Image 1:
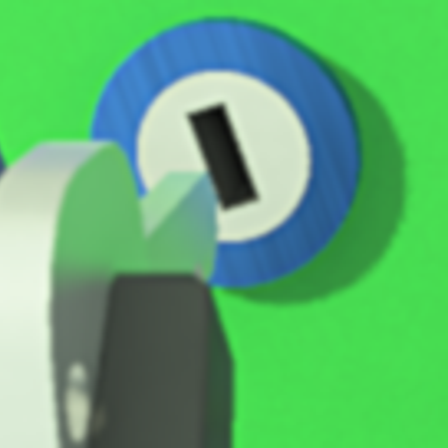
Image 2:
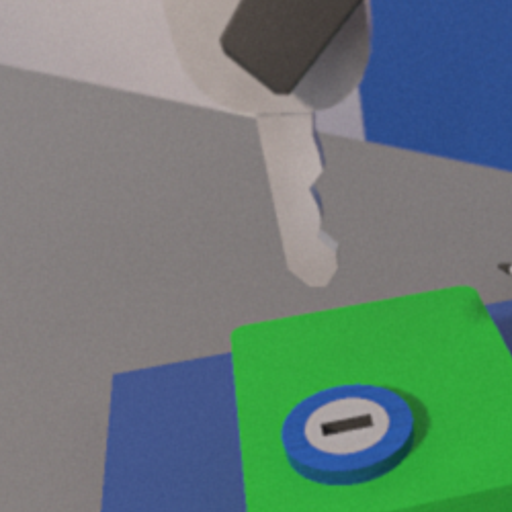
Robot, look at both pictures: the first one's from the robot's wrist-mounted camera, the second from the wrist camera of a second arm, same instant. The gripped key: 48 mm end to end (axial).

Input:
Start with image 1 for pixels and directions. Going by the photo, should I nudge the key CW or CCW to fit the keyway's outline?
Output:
Nudge it 17° CCW.
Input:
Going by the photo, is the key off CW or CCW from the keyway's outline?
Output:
It's off 17° CW.
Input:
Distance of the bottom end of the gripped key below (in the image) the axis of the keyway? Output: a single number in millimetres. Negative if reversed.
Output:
-1
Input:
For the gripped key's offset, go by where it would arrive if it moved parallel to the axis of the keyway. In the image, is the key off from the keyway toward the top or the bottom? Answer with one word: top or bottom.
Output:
top
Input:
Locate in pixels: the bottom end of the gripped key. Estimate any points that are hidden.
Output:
(199, 215)
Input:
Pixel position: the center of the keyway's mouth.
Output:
(223, 157)
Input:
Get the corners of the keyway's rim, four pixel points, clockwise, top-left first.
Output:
(185, 113), (224, 100), (261, 200), (222, 212)
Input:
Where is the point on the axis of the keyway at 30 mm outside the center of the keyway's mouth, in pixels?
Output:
(144, 246)
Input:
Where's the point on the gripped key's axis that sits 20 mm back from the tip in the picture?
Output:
(138, 288)
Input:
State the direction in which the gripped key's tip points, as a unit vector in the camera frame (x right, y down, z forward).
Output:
[0.00, -0.32, 0.95]
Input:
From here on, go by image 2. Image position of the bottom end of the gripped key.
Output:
(319, 282)
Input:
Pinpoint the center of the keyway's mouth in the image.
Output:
(347, 425)
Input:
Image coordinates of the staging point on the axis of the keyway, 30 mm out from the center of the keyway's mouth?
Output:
(316, 260)
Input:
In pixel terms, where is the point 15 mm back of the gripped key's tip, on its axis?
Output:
(300, 182)
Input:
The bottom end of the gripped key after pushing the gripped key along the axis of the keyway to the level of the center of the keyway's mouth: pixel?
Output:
(344, 414)
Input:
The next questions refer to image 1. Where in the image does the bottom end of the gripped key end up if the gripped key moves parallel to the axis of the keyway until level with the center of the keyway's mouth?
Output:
(258, 145)
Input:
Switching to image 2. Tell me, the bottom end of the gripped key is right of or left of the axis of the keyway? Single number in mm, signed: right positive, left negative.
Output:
0
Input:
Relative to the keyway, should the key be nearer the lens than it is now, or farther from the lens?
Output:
Nearer
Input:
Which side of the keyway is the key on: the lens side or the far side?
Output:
the far side
